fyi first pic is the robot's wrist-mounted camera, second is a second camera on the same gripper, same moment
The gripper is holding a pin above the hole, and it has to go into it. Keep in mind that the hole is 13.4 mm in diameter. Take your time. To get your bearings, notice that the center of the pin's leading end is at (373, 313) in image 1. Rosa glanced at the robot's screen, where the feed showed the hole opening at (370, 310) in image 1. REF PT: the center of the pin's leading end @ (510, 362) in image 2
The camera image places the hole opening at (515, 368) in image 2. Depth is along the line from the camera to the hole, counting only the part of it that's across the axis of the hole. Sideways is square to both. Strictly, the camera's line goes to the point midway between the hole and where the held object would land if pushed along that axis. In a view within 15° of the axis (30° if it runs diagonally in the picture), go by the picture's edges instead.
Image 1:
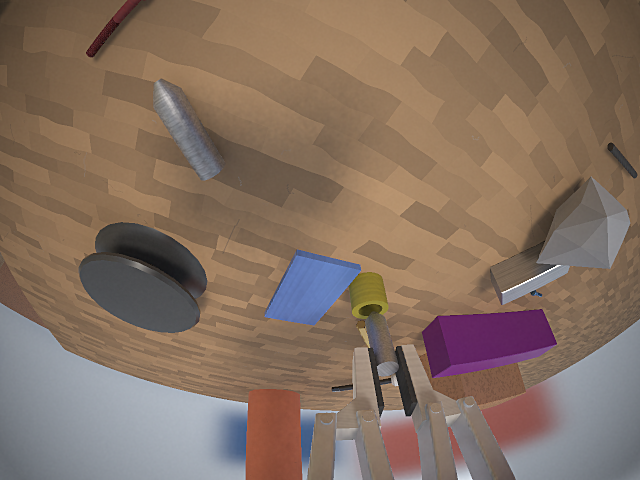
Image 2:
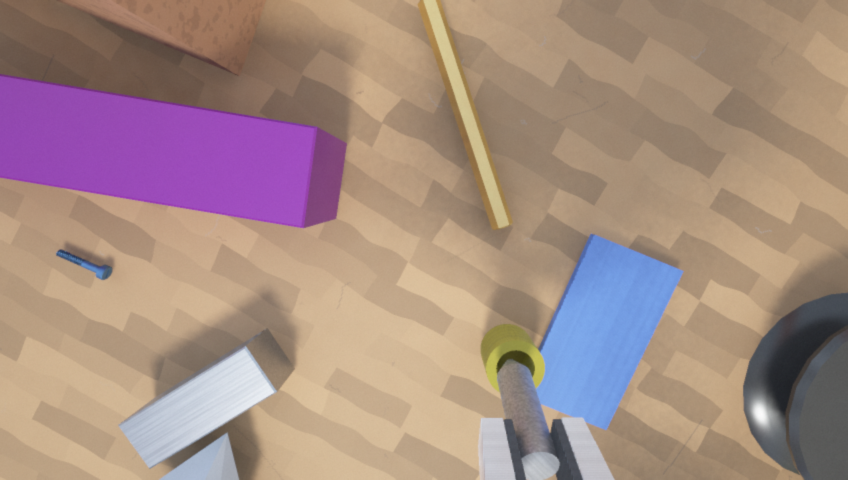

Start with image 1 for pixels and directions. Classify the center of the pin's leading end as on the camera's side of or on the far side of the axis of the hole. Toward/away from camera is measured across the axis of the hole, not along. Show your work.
Image 1: leading end at (373, 313), hole at (370, 310)
Image 2: leading end at (510, 362), hole at (515, 368)
Let g be the gap along the axis, d the offset away from image 1's camera, and s the offset to the right in image 1
s ≈ 1.4 mm
In image 1 it looks 2.0 mm out along the axis: 0.88 g + 0.48 d = 2.0
In image 2 it looks -2.6 mm out along the axis: 0.42 g - 0.89 d - 0.18 s = -2.6
Solving: g = 0.7 mm, d = 3.0 mm
Final answer: far side

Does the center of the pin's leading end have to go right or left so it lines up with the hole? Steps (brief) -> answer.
Leading end at (373, 313), hole at (370, 310)
Gap along the axis ≈ 0.7 mm
Pushed straight in, it lands at (373, 312)
Its miss has a component of 2.6 px right
Scale that way ≈ 1.8 px/mm
Offset = 2.6 / 1.8 = 1.4 mm
Final answer: left

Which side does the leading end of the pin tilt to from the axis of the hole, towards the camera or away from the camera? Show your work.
If it were straight, the pin would be seen about 62° from end-on
It's seen about 43° from end-on
Its back end leans 62 - 43 = 19° towards the camera, so its leading end points away from the camera
Final answer: away

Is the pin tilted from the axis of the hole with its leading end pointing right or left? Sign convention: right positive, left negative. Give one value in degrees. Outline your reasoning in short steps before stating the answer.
Leading end at (373, 313)
30 mm back along its center line: (383, 353)
If it were straight, that would be at (381, 363)
The difference has a component of 3.2 px right
At about 2.04 px/mm, that's 3.2 / 2.04 = 1.6 mm
Its back end leans asin(1.6 / 30) = 3° that way, so its leading end points left
Final answer: -3
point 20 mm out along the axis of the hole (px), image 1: (375, 343)
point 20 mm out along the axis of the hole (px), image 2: (528, 395)
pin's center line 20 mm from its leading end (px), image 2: (522, 408)
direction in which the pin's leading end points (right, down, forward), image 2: [-0.01, -0.44, 0.90]
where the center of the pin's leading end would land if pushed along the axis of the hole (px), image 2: (509, 361)
